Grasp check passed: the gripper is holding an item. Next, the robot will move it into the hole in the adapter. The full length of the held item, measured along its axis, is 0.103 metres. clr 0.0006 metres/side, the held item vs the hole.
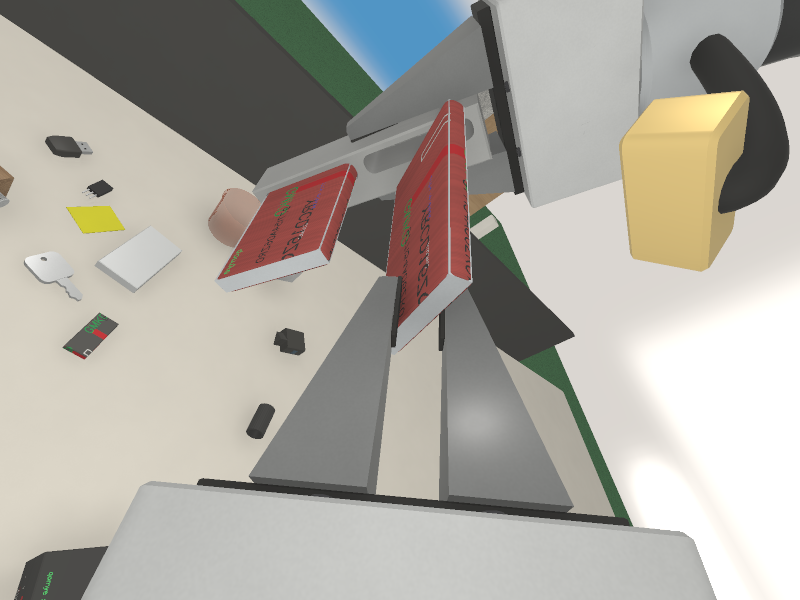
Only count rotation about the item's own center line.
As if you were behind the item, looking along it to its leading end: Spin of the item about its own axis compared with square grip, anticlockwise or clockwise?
clockwise
